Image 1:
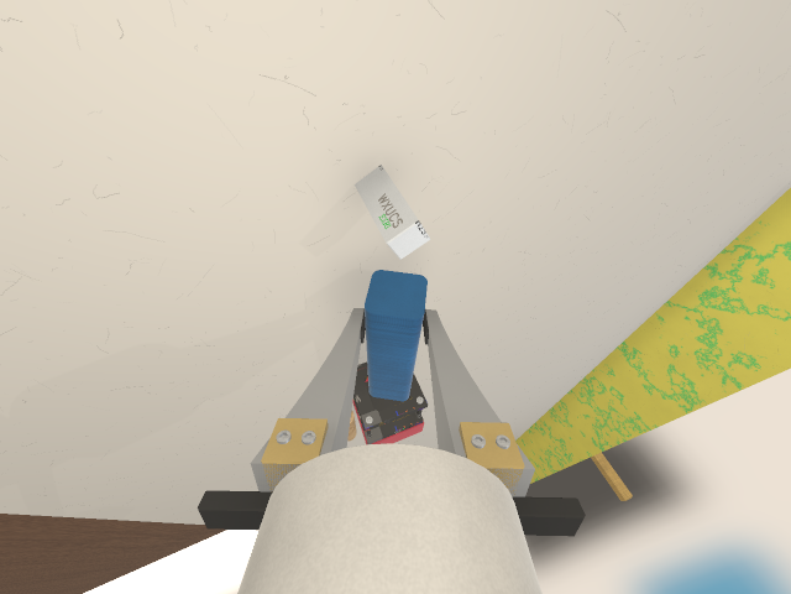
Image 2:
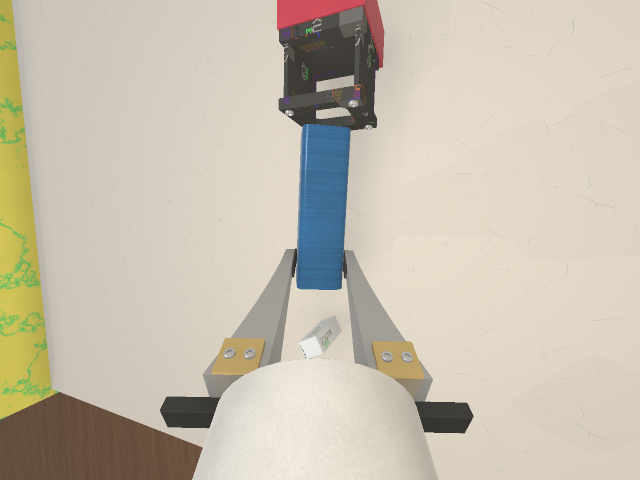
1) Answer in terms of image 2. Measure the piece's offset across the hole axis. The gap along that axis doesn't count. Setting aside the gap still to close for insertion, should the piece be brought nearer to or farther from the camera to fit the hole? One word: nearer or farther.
nearer
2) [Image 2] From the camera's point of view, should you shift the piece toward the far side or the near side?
The near side
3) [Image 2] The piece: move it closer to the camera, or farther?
Closer
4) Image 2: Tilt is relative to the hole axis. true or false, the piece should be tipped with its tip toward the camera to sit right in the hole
false
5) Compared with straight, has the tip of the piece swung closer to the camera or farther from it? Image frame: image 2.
closer
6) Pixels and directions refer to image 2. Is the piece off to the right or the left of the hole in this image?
The left
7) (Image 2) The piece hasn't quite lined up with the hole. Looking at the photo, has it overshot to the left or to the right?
It has overshot to the left.
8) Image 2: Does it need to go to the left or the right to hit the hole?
right
